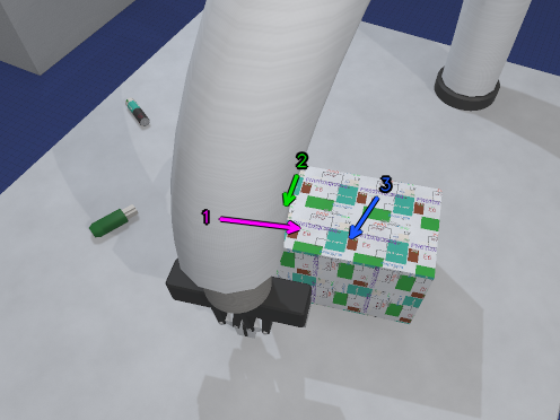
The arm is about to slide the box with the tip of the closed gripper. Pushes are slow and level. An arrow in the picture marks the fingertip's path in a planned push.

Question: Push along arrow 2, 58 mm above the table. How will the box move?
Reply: It slides, and turns counterclockwise by about 15° (seen from above).

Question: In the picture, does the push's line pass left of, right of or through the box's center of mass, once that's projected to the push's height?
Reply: Left of it

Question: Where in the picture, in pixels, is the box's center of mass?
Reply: (345, 243)

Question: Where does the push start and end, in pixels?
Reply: From (296, 176) to (286, 204)
